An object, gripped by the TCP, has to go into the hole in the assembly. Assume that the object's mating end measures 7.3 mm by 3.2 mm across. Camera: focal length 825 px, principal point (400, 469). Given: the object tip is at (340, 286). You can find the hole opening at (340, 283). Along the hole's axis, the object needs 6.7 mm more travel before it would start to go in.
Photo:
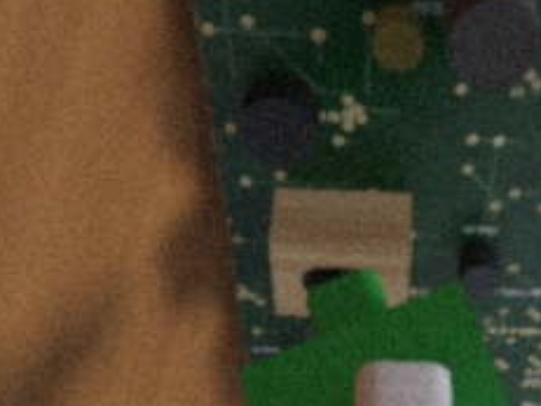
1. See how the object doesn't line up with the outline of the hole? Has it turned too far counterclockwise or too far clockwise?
counterclockwise
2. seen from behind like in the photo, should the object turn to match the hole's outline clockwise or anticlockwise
clockwise
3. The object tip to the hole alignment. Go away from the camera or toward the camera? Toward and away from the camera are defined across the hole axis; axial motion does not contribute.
Away
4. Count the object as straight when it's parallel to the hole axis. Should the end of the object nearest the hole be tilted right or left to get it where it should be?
right
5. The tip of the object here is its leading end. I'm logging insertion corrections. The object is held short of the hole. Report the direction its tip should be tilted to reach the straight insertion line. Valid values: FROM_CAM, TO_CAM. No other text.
FROM_CAM
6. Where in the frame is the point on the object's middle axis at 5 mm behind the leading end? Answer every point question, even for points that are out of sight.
(354, 328)
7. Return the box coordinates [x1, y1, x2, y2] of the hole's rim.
[301, 267, 379, 297]
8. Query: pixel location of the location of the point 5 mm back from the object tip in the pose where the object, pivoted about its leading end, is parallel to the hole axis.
(339, 326)
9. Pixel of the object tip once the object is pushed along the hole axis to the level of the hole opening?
(343, 238)
